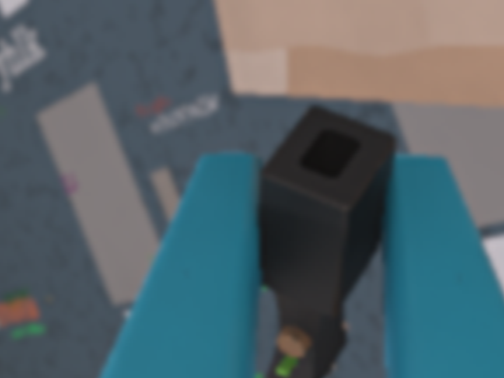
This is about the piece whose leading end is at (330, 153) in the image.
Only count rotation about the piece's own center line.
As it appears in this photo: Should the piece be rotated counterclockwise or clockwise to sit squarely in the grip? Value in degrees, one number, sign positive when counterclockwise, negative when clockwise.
26
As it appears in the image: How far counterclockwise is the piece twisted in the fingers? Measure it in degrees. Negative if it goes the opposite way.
-26
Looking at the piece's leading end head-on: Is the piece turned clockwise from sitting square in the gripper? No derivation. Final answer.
yes
